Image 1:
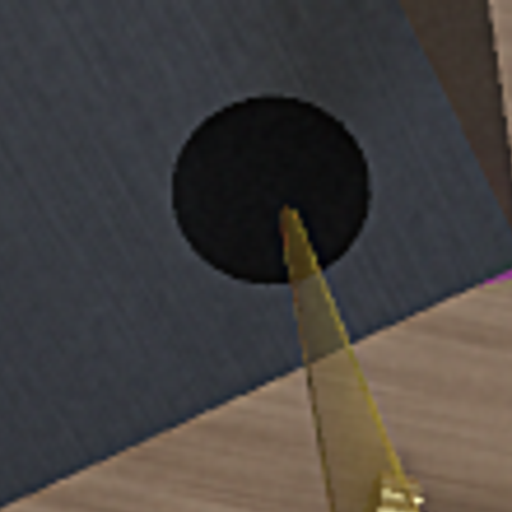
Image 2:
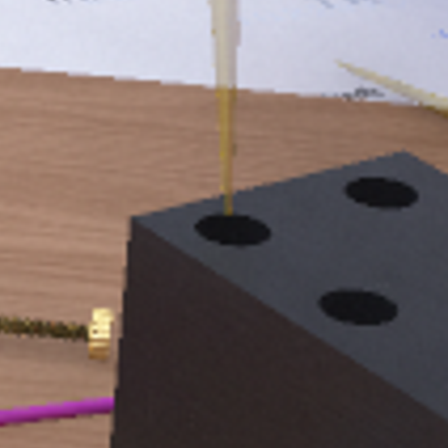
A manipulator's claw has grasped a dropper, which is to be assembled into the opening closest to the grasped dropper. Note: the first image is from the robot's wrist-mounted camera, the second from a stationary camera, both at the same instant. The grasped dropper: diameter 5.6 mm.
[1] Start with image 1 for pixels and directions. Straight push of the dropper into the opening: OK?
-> Not yet. Swing the dropper's back end 6° to the left, pivoting on its tip. Then push it straight in.
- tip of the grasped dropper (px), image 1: (288, 216)
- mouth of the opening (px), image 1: (271, 192)
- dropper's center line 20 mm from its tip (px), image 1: (328, 357)
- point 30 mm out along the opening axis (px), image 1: (273, 421)
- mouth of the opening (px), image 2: (233, 229)
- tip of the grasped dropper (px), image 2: (228, 214)
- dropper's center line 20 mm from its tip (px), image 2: (226, 108)
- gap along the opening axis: 2.6 mm
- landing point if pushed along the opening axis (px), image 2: (226, 228)
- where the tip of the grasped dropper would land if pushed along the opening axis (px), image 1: (287, 198)
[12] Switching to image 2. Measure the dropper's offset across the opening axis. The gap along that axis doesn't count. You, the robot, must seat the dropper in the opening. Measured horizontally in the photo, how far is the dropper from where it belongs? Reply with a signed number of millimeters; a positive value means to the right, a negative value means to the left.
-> -1.1 mm
